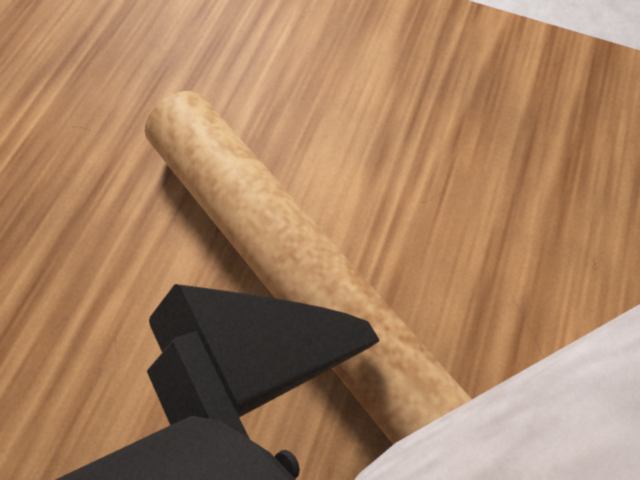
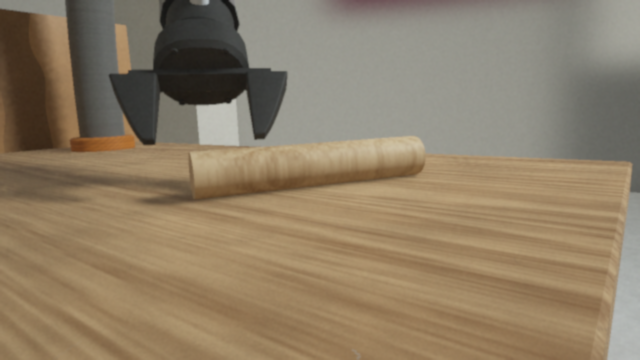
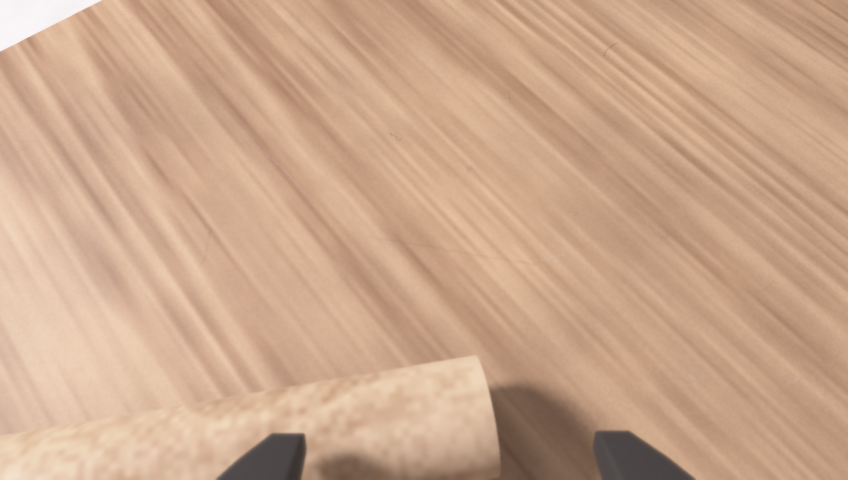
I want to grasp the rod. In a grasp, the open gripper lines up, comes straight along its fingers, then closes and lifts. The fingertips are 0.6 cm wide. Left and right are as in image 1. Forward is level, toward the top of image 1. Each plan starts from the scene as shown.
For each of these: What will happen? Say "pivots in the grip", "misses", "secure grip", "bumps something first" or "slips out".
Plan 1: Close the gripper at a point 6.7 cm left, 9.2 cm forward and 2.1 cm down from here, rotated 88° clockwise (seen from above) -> secure grip
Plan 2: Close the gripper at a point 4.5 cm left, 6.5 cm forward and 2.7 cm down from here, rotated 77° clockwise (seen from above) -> secure grip
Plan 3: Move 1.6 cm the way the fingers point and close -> bumps something first
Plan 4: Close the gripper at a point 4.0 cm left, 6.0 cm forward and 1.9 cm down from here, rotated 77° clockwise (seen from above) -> secure grip
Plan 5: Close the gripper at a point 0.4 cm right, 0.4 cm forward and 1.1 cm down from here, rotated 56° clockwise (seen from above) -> slips out
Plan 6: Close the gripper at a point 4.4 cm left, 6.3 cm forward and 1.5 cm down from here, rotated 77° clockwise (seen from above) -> secure grip
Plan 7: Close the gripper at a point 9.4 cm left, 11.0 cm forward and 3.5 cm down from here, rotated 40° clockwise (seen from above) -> bumps something first
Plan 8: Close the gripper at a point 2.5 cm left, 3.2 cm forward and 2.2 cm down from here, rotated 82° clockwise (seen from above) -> secure grip
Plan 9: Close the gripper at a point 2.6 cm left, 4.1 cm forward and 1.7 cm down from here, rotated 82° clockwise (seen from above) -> secure grip
